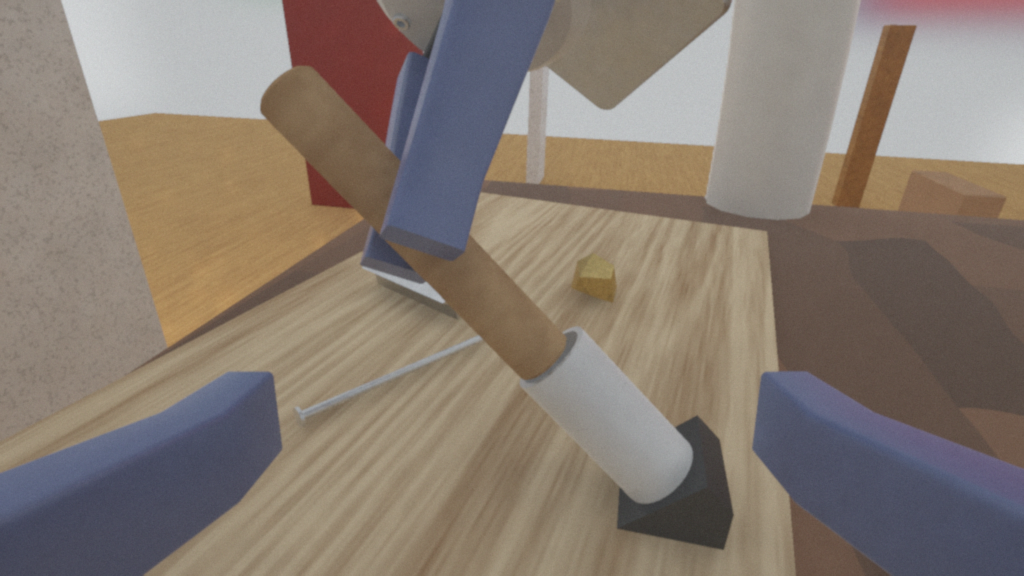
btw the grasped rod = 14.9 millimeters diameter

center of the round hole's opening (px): [550, 356]
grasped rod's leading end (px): [545, 359]
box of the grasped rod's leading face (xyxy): [526, 340, 565, 379]
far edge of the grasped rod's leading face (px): [540, 354]
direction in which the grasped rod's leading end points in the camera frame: [0.68, 0.72, 0.17]
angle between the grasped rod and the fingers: 60°
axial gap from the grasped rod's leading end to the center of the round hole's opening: 1 mm
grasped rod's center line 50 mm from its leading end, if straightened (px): [398, 206]
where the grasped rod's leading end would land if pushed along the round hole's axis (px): [549, 363]
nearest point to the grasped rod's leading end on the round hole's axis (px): [547, 353]
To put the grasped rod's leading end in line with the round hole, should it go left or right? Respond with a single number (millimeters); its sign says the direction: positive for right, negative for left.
1
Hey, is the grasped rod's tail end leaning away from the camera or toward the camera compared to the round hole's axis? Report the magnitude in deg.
0°
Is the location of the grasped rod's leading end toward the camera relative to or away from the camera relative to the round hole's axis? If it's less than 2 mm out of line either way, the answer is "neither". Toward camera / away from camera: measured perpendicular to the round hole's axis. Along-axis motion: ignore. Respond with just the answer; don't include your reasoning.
toward
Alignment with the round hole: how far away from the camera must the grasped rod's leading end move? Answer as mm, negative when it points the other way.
3
